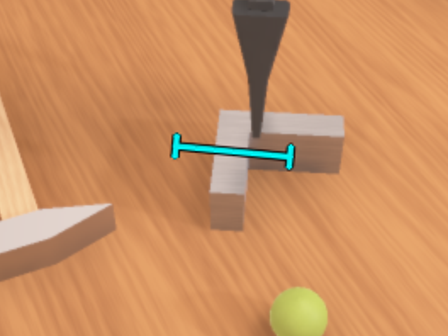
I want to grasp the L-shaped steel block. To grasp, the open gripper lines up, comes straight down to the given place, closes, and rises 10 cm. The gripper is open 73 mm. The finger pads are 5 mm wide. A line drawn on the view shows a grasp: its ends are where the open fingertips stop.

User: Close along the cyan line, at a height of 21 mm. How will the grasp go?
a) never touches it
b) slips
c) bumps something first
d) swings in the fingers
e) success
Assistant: e
